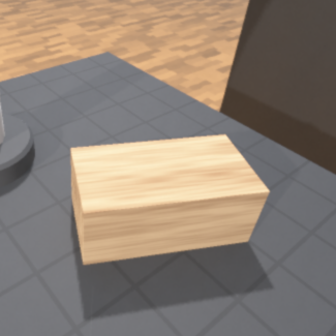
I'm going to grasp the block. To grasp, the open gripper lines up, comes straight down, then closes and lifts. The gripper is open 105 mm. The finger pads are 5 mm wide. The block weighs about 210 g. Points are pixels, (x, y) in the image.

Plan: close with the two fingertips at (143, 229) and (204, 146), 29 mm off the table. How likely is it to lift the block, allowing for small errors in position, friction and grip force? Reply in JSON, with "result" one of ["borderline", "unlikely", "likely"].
{"result": "borderline"}
